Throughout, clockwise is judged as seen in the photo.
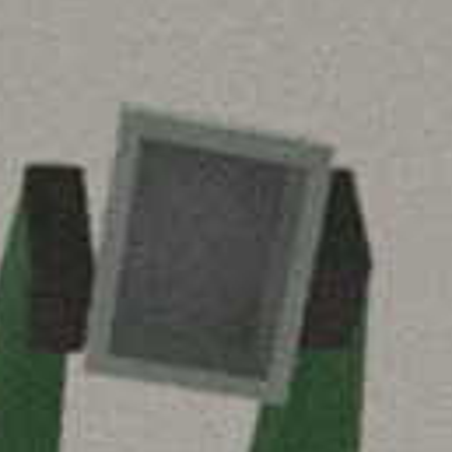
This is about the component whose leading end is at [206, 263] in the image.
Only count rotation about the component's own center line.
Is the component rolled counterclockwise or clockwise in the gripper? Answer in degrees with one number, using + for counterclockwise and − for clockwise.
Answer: -9
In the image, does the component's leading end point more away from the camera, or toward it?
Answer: Toward
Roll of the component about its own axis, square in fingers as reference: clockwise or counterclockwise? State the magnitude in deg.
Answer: Clockwise, 9 degrees
